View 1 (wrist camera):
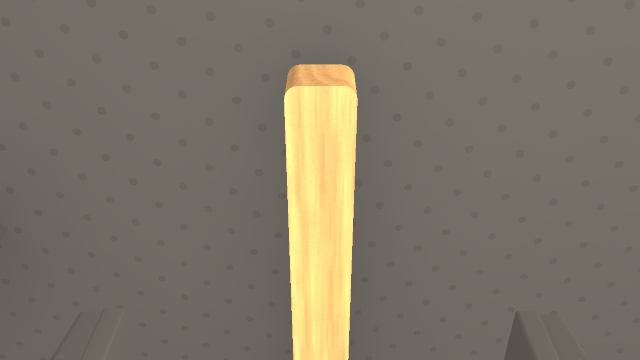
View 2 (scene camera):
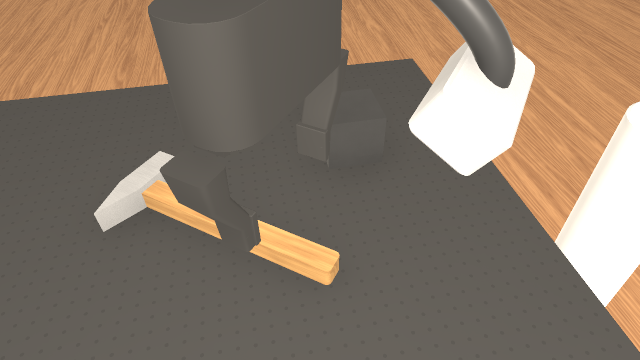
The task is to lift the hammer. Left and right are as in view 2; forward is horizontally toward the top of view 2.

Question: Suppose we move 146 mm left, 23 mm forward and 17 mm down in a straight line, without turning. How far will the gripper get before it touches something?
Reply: All the way
